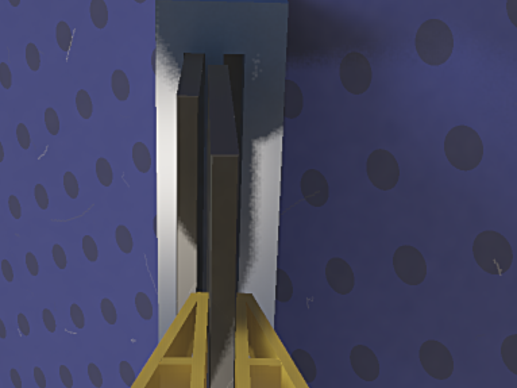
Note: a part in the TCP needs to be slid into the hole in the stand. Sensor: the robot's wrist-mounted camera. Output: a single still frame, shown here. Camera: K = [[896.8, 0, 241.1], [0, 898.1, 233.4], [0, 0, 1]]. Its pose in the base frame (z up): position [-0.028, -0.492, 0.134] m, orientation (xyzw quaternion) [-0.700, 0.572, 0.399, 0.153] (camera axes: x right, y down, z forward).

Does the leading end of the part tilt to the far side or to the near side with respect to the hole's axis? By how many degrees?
0 degrees
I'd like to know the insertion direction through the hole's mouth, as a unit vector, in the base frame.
[0.00, 0.74, -0.67]
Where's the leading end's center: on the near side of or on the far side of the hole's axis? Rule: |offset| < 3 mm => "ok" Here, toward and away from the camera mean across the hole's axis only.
ok
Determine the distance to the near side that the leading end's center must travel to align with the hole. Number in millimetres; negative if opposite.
0
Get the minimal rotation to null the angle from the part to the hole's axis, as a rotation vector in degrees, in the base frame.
[-1, 0, 0]
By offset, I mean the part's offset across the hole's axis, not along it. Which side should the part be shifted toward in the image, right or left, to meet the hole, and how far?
Right, 3 mm
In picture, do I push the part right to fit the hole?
Yes
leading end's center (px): (216, 225)
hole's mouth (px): (230, 208)
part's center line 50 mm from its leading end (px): (221, 365)
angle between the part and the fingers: 2 degrees
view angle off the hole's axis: 21 degrees
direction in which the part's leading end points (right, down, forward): [-0.04, -0.38, 0.92]
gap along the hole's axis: 9 mm
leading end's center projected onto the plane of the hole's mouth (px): (216, 207)
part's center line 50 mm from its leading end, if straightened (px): (212, 365)
